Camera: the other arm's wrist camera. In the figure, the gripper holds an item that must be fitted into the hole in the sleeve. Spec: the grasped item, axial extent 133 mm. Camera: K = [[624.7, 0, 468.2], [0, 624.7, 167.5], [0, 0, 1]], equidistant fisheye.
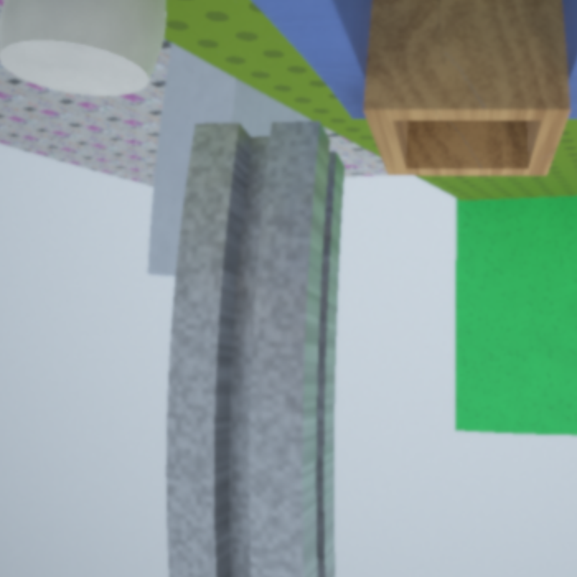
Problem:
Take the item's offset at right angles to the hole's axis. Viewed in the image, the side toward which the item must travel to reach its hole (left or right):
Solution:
Right
